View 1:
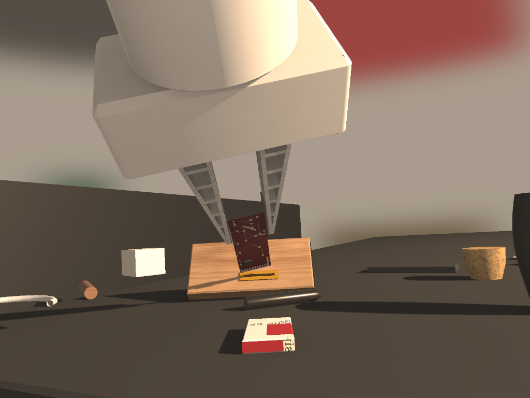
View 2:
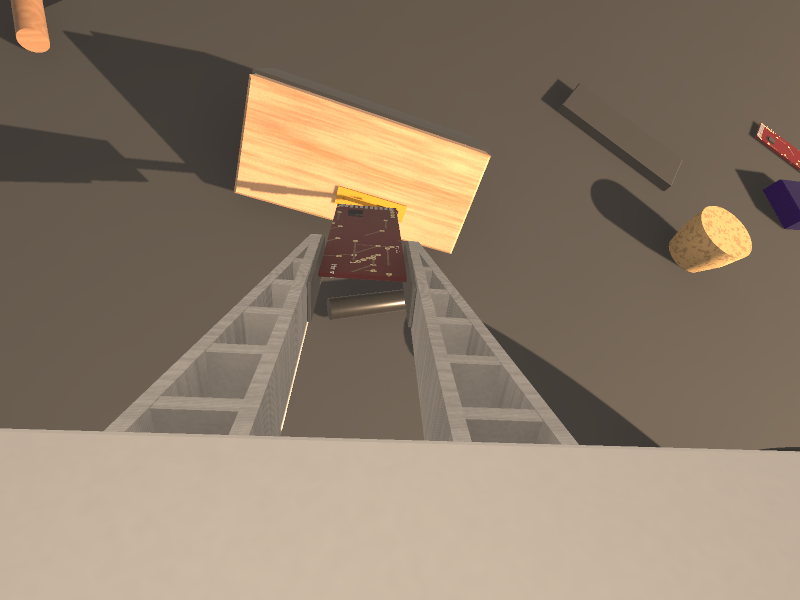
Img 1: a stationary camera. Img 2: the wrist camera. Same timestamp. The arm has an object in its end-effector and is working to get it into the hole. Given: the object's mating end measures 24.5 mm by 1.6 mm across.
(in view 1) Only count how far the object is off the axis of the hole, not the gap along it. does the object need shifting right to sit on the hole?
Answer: yes
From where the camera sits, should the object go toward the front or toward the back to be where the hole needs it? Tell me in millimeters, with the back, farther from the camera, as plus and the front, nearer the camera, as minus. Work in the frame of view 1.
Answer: -1.3 mm
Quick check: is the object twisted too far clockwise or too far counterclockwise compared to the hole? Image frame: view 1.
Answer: counterclockwise
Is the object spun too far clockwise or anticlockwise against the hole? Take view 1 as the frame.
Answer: anticlockwise
